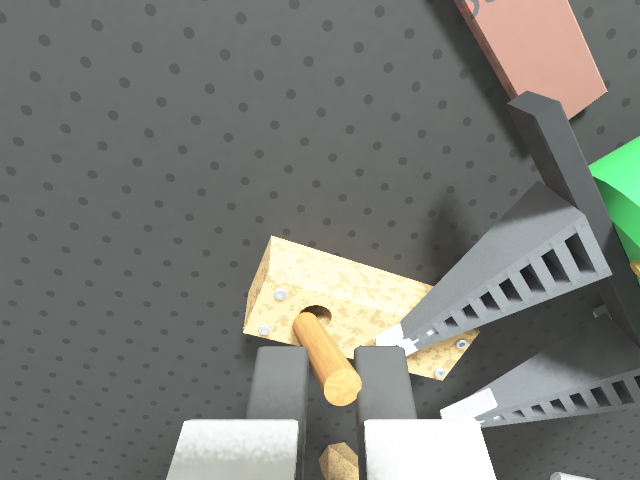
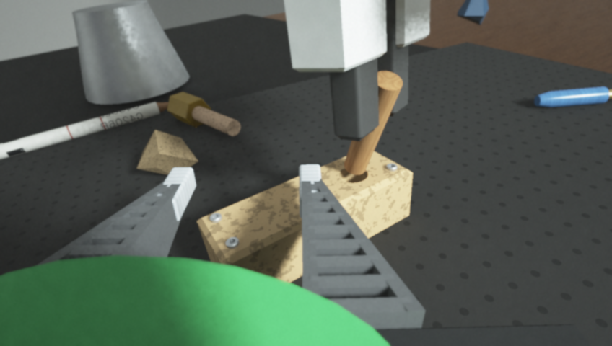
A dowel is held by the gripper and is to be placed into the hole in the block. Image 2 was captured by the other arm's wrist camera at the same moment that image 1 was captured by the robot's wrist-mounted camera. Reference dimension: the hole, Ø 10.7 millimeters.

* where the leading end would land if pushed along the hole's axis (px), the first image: [305, 321]
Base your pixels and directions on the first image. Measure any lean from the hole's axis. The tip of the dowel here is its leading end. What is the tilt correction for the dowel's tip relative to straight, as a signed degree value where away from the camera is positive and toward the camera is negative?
-22°
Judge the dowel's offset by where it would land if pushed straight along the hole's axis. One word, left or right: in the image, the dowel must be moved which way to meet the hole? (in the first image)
right
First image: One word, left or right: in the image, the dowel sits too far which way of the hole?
left
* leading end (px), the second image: [355, 165]
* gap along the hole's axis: 1.9 mm
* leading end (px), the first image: [305, 325]
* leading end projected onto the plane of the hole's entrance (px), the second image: [355, 170]
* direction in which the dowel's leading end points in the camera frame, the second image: [-0.12, 0.59, 0.80]
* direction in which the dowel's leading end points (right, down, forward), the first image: [-0.26, -0.13, 0.96]
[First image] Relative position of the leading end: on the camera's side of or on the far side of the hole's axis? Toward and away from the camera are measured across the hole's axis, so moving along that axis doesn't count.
far side
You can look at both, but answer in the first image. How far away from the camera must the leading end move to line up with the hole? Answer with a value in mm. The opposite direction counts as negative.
-0.6
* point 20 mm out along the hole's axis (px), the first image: [319, 367]
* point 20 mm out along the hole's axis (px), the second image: [351, 126]
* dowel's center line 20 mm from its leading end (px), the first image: [320, 350]
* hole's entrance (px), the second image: [353, 174]
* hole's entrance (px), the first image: [314, 319]
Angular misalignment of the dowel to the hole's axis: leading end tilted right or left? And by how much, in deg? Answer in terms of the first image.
11° left
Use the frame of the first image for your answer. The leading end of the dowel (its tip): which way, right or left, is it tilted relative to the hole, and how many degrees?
Left, 11°
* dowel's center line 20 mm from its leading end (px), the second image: [369, 130]
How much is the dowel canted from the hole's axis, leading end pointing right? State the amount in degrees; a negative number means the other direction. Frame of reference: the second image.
-14
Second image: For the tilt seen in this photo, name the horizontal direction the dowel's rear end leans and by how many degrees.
Right, 14°
